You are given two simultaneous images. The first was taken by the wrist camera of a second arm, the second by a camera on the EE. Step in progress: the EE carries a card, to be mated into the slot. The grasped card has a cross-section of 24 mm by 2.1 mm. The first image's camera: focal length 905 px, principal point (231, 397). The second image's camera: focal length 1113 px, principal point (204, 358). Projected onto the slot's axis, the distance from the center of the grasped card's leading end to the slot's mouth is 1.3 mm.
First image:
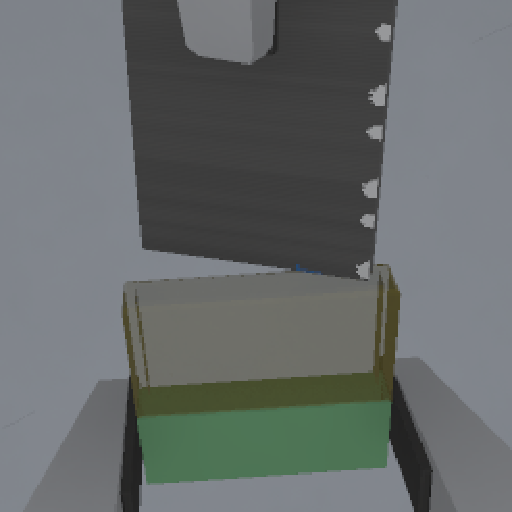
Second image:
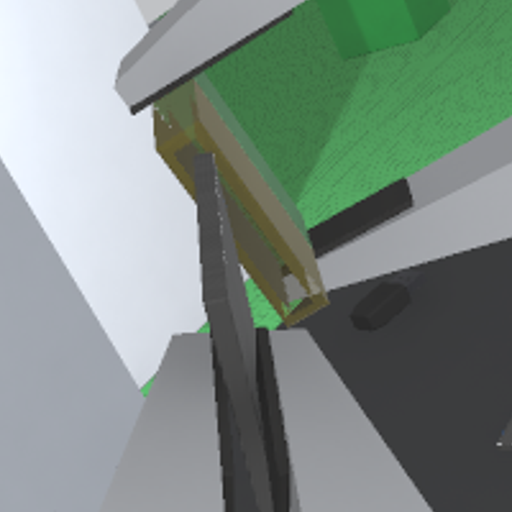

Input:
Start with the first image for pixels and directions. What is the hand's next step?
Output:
Roll the card 20° counterclockwise, as seen from its tail end. Shift the card 2.8 mm to the near side. Then slide it straight in.
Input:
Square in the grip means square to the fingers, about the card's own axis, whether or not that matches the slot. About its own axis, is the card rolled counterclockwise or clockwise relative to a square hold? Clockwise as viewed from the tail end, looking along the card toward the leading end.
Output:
counterclockwise
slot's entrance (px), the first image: (258, 285)
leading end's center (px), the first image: (254, 260)
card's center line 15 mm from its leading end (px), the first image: (254, 116)
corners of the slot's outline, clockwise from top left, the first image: (136, 286), (378, 269), (384, 284), (135, 301)
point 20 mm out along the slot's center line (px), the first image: (252, 88)
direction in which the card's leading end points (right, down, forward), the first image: [0.01, 0.79, 0.61]
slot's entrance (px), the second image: (246, 231)
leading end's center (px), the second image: (227, 251)
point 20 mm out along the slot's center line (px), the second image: (265, 326)
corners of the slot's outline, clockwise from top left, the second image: (173, 153), (196, 138), (313, 303), (292, 315)
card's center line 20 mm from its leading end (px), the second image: (237, 345)
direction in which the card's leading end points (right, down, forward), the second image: [-0.03, -0.53, 0.84]
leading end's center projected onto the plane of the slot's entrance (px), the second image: (226, 246)
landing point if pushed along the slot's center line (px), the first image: (254, 271)
